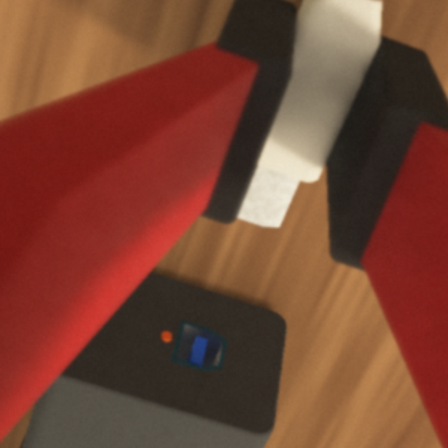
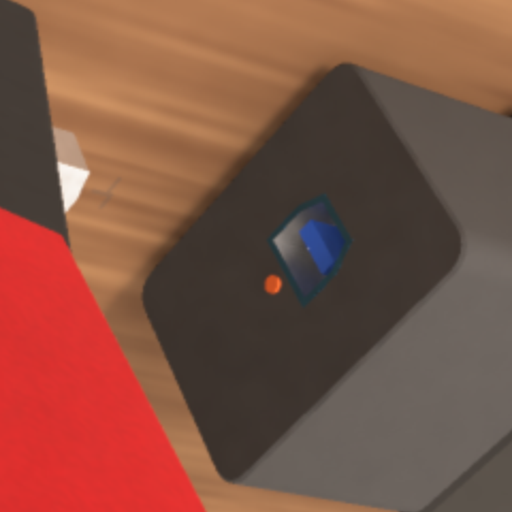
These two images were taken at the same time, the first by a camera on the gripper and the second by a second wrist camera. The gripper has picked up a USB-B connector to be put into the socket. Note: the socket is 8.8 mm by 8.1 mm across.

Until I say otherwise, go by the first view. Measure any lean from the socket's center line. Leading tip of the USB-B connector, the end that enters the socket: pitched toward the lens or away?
Toward the lens
